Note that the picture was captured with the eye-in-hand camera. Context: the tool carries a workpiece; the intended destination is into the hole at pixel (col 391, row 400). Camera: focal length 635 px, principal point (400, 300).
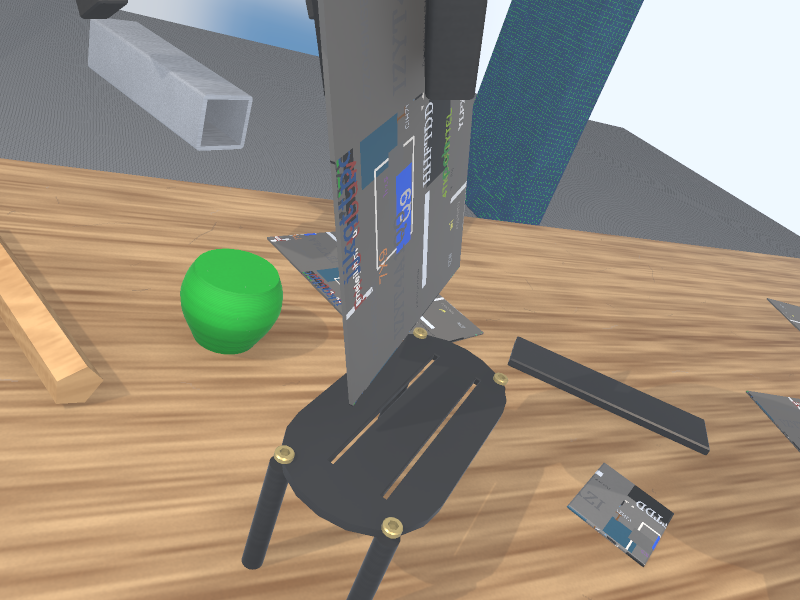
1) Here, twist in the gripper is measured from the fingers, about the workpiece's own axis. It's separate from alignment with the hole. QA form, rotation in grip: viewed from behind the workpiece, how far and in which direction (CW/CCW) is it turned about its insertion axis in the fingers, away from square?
29° CW

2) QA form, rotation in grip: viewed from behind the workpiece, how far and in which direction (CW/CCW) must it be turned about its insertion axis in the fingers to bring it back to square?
29° CCW

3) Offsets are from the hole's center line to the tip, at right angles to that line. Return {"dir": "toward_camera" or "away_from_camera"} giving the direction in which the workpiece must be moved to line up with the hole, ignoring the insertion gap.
{"dir": "toward_camera"}

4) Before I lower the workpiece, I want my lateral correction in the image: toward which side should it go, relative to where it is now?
The right.

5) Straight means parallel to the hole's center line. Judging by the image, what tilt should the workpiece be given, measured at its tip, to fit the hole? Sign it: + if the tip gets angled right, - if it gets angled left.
-14°

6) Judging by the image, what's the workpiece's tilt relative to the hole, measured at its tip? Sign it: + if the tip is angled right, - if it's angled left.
14°

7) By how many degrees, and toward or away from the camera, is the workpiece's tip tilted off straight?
14 degrees, away from the camera.

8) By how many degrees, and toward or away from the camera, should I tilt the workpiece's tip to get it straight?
14 degrees, toward the camera.

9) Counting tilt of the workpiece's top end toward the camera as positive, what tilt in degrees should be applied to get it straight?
-14°
